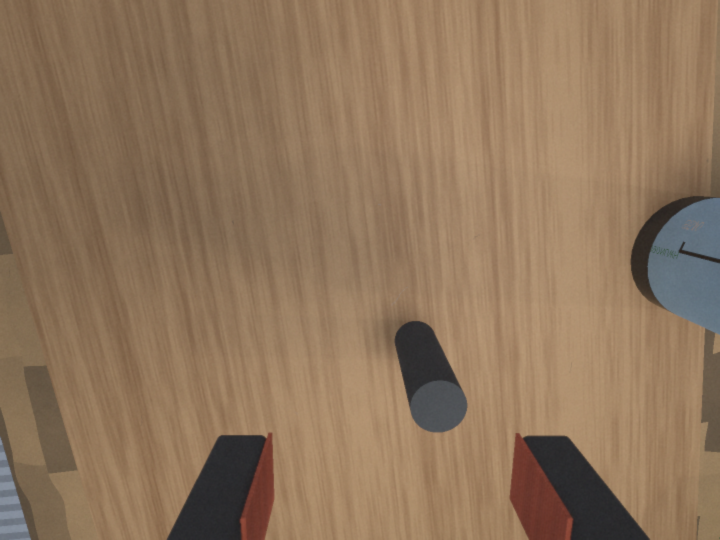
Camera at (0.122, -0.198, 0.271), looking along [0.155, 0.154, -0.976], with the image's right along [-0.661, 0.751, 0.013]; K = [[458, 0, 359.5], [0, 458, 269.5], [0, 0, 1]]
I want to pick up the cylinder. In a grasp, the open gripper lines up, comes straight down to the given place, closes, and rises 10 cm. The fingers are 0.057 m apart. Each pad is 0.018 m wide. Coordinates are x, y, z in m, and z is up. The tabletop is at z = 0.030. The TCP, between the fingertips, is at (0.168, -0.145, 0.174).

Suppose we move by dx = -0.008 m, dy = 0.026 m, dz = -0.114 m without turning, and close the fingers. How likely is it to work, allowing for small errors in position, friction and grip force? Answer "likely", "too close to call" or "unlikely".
too close to call

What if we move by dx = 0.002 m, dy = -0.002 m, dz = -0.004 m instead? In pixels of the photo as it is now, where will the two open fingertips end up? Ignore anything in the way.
(262, 456) and (492, 457)

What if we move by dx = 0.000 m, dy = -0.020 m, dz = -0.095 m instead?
(275, 300) and (406, 301)

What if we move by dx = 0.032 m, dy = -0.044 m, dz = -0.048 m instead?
(135, 363) and (305, 364)
